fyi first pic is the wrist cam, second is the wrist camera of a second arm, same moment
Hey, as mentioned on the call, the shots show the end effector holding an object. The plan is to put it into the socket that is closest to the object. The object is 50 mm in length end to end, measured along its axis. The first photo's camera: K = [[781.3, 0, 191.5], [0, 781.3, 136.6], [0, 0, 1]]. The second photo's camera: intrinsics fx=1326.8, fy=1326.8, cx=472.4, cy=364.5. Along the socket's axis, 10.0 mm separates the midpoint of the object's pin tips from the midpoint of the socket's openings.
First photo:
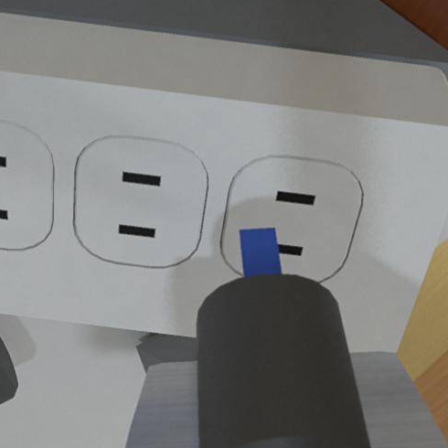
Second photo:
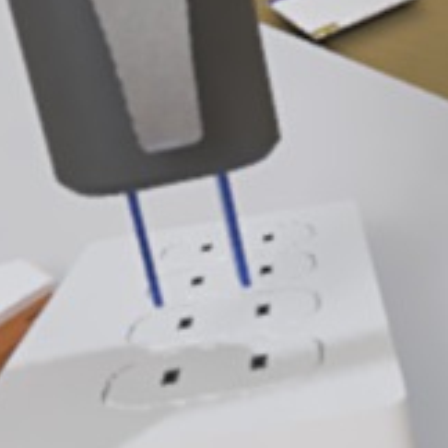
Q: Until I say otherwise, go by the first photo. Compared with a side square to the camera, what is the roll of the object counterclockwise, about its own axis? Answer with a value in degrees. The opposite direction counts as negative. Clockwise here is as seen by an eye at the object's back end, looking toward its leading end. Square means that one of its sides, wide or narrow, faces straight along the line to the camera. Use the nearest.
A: -4.0
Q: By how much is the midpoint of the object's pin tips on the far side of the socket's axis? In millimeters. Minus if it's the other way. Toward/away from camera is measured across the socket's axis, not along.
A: -0.9
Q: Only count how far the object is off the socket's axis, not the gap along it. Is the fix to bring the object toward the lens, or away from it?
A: Away from the lens, 0.9 mm.
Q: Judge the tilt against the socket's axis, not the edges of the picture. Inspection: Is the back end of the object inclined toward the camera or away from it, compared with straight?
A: The back end is inclined 1.6° away from the camera.
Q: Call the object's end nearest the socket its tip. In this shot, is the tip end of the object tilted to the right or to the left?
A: It's tilted to the left.
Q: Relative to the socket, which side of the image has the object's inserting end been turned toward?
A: Left
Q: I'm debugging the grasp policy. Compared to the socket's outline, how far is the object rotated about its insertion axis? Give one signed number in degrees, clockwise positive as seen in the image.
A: -9.9°
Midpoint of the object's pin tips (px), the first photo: [257, 256]
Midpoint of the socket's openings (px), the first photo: [289, 224]
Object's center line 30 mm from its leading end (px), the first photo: [274, 396]
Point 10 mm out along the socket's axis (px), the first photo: [291, 259]
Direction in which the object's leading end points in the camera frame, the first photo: [-0.01, -0.56, 0.83]
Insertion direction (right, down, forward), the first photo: [0.06, -0.54, 0.84]
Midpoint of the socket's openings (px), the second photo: [215, 369]
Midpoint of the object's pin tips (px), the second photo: [201, 292]
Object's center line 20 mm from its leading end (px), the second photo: [170, 158]
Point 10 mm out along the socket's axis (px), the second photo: [201, 302]
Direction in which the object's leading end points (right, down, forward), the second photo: [0.14, 0.91, 0.39]
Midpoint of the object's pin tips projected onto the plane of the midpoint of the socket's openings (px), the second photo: [215, 357]
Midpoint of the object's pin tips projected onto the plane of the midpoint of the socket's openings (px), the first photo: [257, 221]
